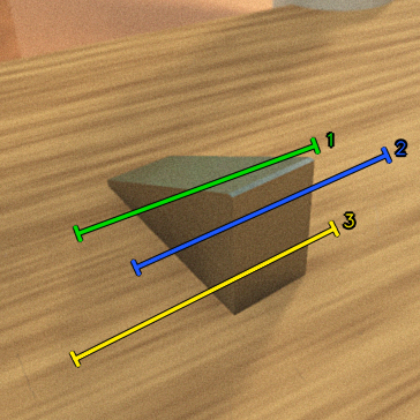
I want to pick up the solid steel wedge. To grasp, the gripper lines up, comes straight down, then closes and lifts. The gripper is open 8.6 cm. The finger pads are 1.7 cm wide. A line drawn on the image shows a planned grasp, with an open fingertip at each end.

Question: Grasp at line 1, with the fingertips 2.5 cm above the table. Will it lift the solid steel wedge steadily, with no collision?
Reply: Yes.
